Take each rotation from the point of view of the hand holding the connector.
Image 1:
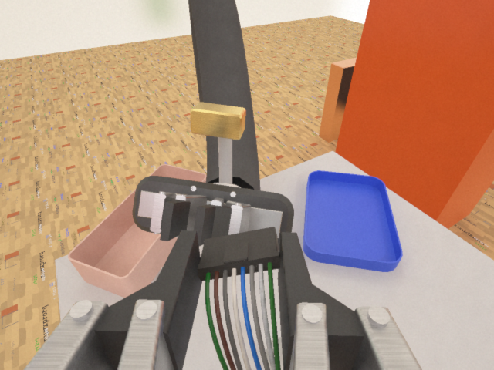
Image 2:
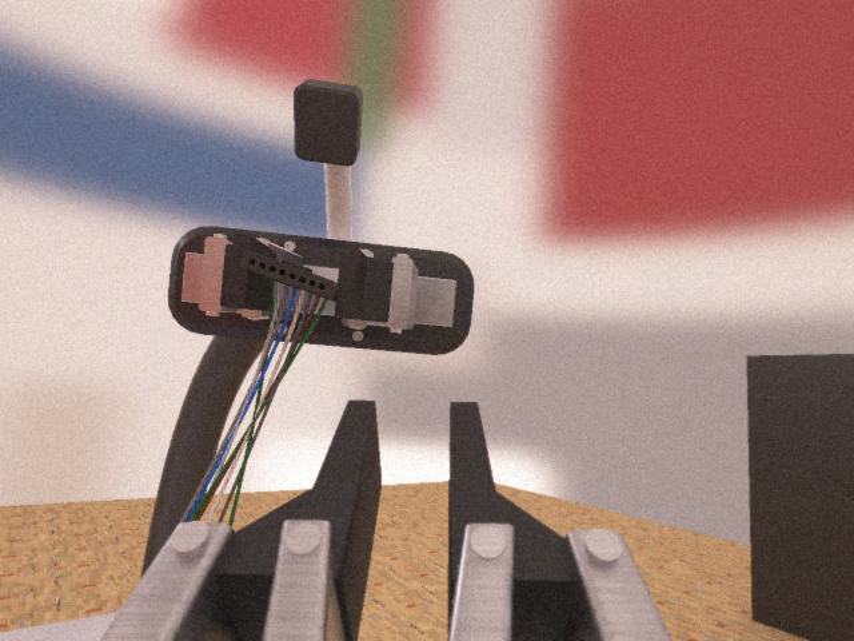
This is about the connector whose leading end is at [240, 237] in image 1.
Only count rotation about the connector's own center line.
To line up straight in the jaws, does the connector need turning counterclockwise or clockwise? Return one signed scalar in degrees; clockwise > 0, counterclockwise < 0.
14
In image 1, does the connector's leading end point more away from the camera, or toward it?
Away
